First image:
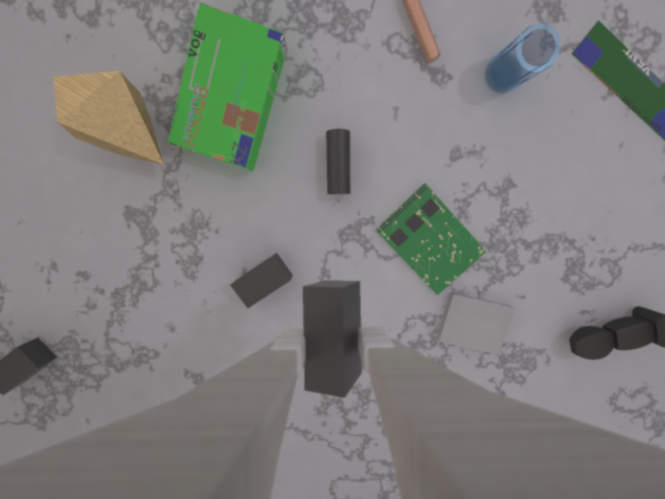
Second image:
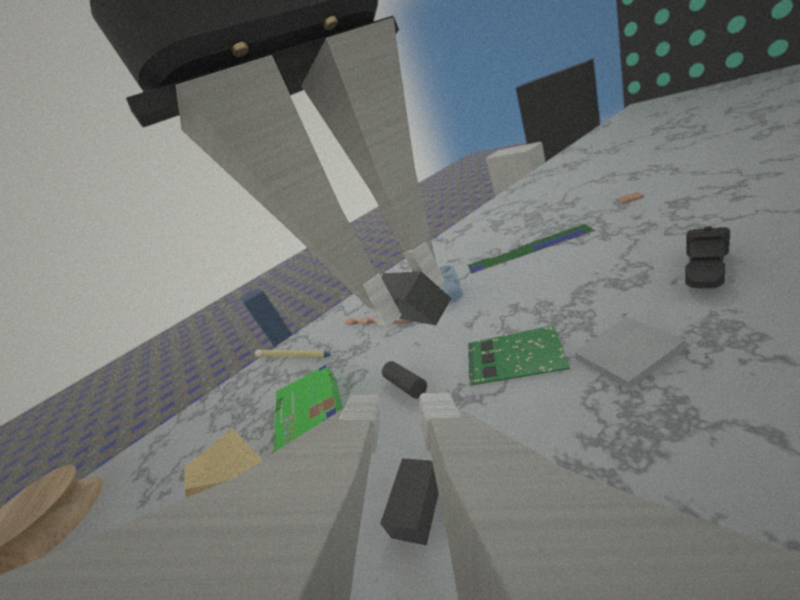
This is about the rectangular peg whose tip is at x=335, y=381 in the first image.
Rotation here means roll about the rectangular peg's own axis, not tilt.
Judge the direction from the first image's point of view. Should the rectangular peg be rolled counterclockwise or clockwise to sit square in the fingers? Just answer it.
counterclockwise
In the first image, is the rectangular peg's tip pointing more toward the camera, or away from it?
away
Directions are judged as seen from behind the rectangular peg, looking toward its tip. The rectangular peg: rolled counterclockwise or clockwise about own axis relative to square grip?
clockwise
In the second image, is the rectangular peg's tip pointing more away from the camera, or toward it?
toward
